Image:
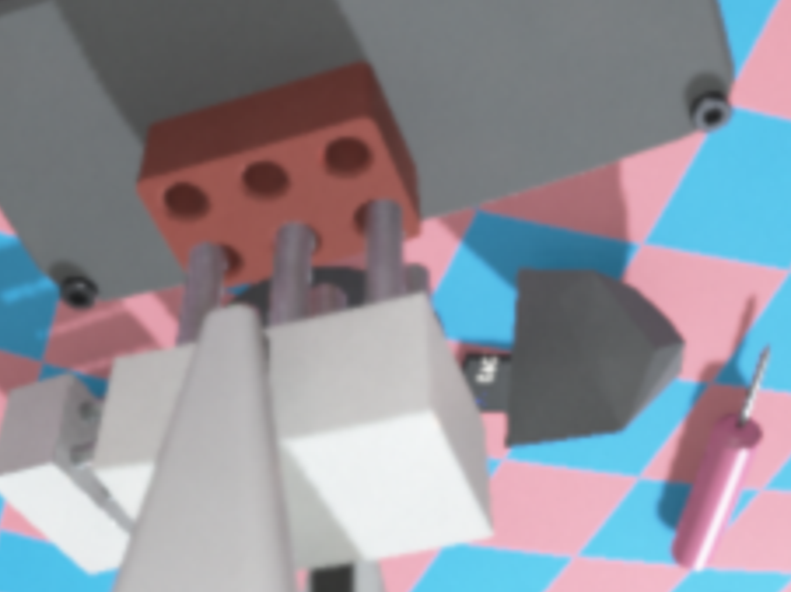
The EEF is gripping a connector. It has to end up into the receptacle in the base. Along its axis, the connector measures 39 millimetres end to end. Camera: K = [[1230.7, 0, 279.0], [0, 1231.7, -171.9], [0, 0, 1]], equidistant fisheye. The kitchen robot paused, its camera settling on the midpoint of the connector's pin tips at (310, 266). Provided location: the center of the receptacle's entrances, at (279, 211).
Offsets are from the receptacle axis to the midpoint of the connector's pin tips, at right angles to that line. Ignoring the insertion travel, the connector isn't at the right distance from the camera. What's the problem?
It's too close to the camera.
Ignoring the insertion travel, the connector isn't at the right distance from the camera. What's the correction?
Move it farther from the camera.
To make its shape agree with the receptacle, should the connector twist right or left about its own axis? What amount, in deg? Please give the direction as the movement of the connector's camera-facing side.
Left, 0.5 deg
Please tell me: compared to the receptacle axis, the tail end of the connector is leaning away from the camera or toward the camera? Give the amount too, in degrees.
Away, 1.3 deg
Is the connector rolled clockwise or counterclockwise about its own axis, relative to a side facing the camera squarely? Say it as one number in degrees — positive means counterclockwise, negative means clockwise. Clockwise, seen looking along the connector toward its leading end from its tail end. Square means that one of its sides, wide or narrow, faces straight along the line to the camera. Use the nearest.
+22.5
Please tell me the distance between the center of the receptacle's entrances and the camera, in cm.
17.4 cm
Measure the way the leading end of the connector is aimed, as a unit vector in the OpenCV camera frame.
[0.06, -0.41, 0.91]
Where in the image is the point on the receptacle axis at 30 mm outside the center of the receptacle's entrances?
(270, 370)
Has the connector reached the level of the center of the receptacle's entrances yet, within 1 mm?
No
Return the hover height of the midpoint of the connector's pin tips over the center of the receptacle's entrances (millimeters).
13.0 mm
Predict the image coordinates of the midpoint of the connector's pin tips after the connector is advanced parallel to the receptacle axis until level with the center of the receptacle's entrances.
(312, 202)
